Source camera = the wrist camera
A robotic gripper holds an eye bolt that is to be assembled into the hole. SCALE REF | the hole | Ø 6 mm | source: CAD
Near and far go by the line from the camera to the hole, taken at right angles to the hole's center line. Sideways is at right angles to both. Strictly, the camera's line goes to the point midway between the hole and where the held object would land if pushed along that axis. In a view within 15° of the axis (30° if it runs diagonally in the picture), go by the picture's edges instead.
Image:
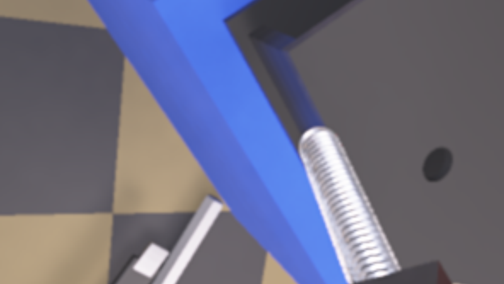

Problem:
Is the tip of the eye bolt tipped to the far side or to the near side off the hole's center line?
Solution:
Far side

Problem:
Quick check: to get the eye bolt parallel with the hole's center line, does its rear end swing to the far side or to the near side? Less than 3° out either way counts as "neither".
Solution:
Far side

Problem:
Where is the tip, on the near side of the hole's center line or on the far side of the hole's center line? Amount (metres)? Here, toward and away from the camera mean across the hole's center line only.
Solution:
0.028 m to the near side

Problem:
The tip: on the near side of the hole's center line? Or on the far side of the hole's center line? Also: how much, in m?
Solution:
0.028 m to the near side

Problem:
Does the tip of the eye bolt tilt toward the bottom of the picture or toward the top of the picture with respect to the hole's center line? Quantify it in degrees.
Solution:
17° up
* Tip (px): [318, 144]
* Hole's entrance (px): [437, 164]
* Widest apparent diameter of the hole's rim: 38 px
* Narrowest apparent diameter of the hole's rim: 27 px
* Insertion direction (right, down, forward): [-0.48, -0.40, 0.78]
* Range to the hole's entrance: 10.9 cm
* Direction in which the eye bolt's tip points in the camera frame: [-0.23, -0.59, 0.77]
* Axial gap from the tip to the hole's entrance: 0.010 m
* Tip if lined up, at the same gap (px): [479, 187]
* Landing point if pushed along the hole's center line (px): [283, 120]
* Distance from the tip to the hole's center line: 0.029 m
